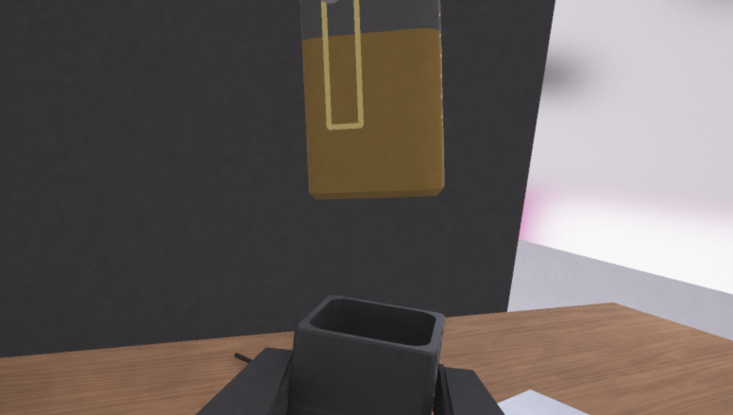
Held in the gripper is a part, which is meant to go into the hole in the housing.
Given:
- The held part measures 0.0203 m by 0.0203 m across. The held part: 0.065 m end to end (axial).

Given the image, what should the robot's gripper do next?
Tilt the part's tail end 9° to the right, pivoting on its bottom. Roll it 2° clockwise, as seen from its tail end. Move the part 1.7 mm to the right and 9.9 mm away from the viewer. Then guide it straight in.
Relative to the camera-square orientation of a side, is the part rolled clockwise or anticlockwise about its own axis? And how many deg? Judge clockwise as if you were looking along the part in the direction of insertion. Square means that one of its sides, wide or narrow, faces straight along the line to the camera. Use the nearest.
7° clockwise
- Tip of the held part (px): (380, 194)
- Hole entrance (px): (375, 319)
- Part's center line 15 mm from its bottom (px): (377, 101)
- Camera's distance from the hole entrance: 10.7 cm
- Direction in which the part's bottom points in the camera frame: [0.04, 0.99, 0.10]
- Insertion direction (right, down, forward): [-0.11, 0.98, 0.14]
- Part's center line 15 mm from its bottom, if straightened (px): (391, 101)
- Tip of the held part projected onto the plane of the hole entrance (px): (364, 335)
